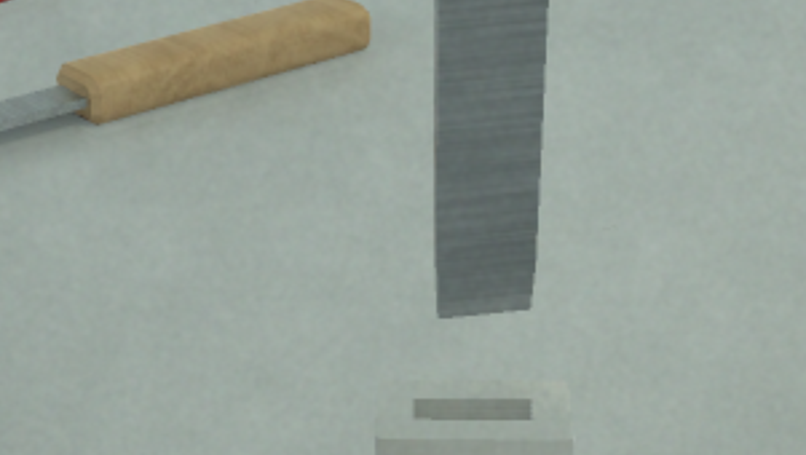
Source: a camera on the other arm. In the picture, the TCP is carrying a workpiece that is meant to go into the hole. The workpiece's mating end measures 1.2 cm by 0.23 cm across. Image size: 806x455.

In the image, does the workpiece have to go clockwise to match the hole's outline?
Yes.
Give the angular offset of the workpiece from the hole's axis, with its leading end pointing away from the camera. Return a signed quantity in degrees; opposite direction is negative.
13
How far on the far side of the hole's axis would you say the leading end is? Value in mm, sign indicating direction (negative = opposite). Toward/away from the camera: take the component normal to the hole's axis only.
1
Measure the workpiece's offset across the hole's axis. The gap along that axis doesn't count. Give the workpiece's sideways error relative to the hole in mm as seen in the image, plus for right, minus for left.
+1 mm
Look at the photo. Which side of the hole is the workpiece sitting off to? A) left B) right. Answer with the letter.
B
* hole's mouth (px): (473, 409)
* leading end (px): (483, 311)
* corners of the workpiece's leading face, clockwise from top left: (437, 313), (528, 303), (530, 309), (438, 319)
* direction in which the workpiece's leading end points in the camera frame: [0.04, 0.73, 0.69]
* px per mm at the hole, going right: 7.9
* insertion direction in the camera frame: [0.02, 0.86, 0.51]
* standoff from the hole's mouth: 14 mm
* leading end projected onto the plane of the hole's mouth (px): (481, 406)
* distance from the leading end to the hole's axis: 1 mm
